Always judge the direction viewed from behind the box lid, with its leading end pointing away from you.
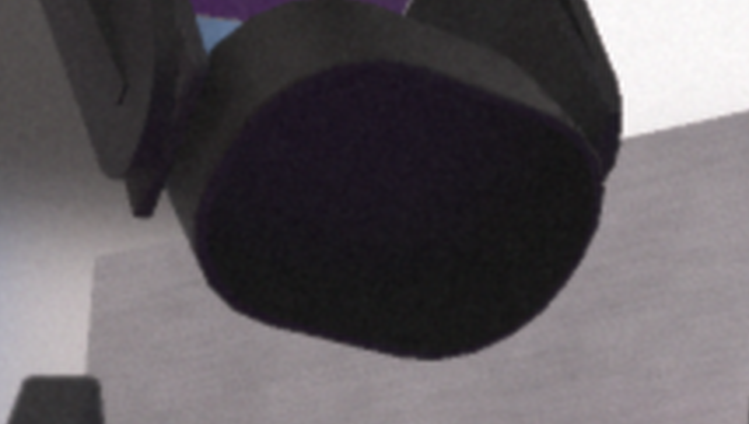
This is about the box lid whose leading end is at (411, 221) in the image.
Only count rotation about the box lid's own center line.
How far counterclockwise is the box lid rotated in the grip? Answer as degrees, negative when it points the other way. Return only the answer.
13

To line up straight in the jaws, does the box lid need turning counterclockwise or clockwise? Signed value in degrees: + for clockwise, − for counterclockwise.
13
